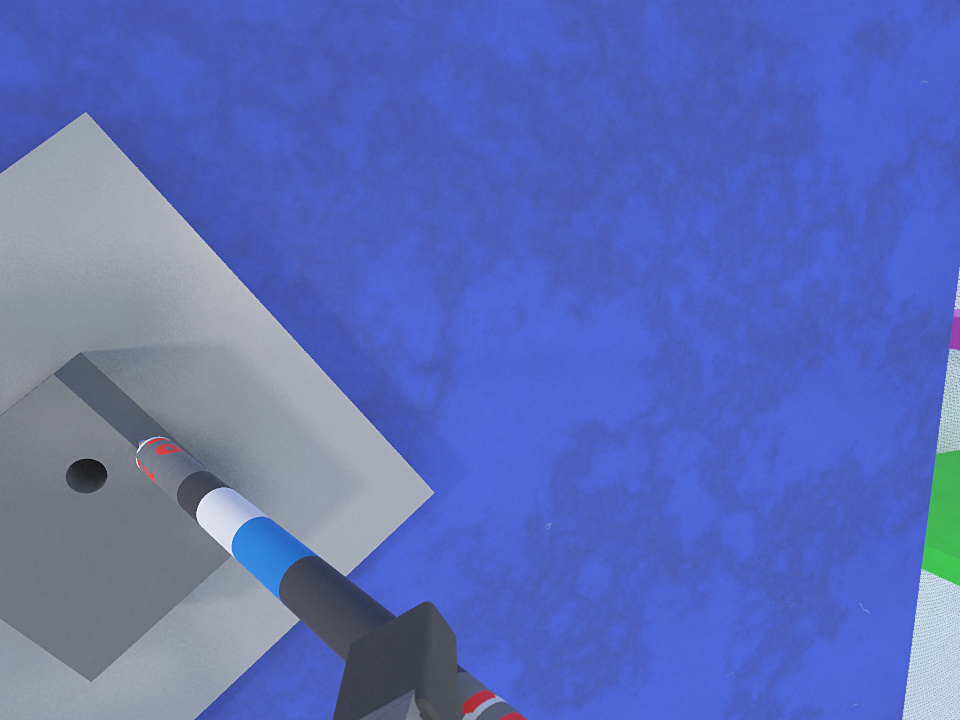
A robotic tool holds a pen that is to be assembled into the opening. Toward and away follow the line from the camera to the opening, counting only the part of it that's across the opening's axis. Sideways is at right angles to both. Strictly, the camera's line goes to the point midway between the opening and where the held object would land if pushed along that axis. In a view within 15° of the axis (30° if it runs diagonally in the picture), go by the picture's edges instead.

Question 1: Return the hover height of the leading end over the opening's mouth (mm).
11.8
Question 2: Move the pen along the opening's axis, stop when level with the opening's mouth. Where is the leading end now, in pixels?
[145, 429]
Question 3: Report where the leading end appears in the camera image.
[141, 442]
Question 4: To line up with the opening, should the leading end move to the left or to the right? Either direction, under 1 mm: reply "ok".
Left
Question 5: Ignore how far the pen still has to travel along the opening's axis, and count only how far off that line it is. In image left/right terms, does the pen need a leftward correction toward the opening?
Yes
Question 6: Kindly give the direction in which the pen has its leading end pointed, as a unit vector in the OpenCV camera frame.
[-0.69, -0.20, 0.70]
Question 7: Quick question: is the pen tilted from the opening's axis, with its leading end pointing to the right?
No
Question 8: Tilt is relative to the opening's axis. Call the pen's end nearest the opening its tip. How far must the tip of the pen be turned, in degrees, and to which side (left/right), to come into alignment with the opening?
21 degrees, right
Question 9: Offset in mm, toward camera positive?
16.1 mm
